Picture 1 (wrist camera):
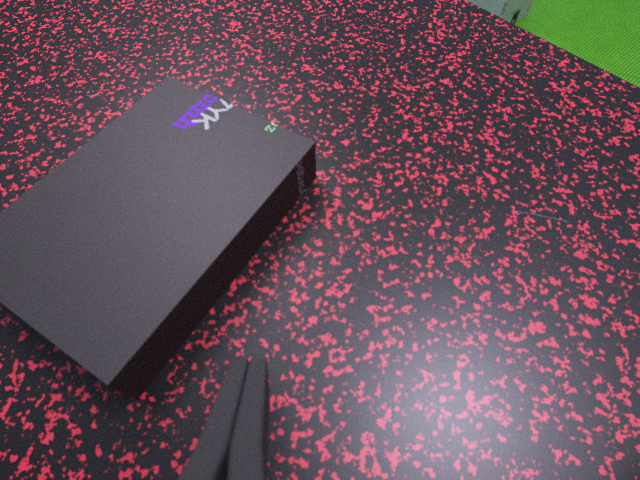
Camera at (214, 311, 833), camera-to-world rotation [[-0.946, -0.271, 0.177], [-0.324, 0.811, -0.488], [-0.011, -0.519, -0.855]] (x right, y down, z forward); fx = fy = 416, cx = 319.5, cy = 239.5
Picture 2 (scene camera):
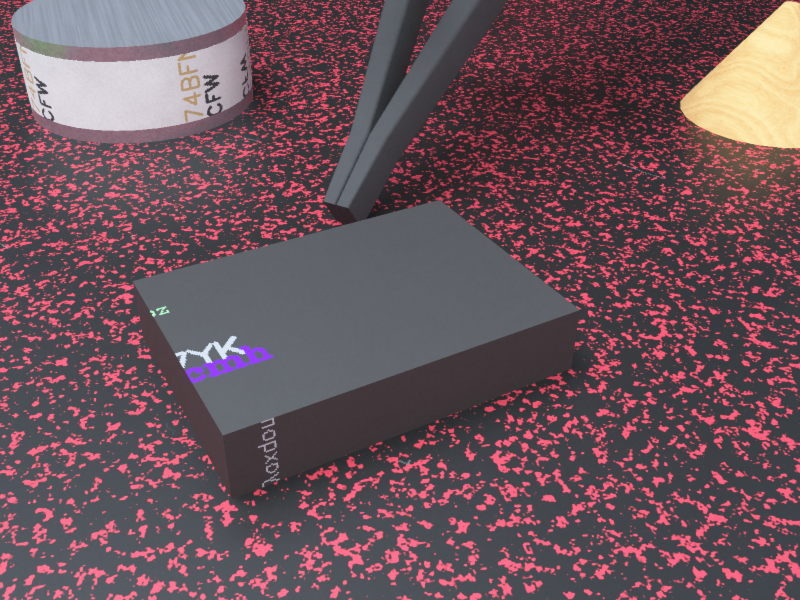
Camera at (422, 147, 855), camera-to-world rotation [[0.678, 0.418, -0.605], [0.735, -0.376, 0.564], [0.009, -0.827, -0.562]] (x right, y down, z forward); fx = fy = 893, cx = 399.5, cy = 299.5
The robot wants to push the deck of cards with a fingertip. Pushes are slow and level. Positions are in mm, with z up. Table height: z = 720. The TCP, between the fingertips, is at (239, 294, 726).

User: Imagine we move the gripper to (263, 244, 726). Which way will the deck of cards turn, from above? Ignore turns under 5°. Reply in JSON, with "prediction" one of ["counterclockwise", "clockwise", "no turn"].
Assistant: {"prediction": "counterclockwise"}

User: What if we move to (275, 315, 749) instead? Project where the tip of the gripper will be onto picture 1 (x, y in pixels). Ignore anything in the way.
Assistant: (21, 397)

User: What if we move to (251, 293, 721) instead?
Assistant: (215, 367)

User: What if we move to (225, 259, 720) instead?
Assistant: (345, 285)

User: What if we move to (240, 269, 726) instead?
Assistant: (284, 291)
